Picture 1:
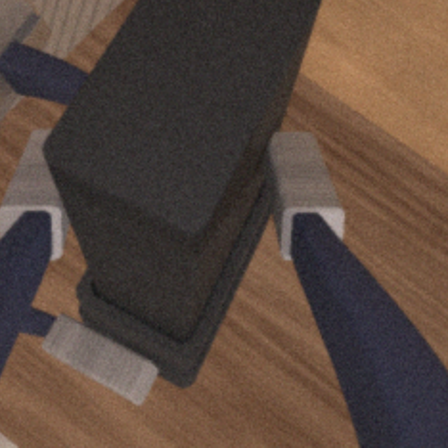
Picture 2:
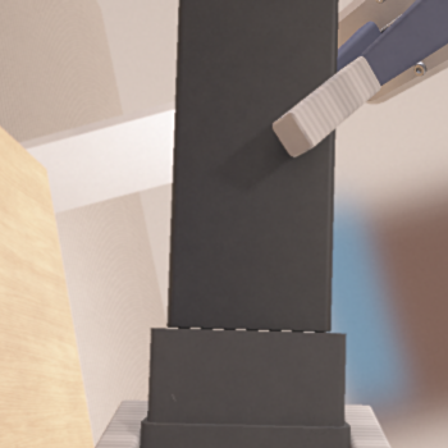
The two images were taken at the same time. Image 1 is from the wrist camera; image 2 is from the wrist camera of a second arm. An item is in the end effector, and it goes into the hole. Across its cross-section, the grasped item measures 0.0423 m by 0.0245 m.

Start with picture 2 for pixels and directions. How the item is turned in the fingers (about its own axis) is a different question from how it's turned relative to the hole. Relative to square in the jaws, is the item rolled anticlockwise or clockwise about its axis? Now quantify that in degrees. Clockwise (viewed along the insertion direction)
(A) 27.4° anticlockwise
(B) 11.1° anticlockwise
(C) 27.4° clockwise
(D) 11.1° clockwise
C
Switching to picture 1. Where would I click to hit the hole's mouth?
(181, 231)
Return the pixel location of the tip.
(182, 231)
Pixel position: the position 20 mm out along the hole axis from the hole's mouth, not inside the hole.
(182, 207)
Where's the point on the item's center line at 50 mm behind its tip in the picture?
(186, 160)
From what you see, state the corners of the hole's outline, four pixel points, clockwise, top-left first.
(176, 129), (269, 176), (187, 349), (85, 290)
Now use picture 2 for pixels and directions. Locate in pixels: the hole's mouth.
(249, 330)
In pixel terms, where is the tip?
(249, 329)
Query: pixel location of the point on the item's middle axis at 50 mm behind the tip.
(254, 151)
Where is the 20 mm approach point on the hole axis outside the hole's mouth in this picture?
(251, 258)
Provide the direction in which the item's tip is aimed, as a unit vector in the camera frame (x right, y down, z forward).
[-0.03, 1.00, -0.04]
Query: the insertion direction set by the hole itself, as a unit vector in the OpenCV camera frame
[-0.03, 1.00, -0.04]
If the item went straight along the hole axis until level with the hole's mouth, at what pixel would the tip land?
(249, 330)
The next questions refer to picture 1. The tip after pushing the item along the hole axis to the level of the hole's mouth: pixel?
(182, 231)
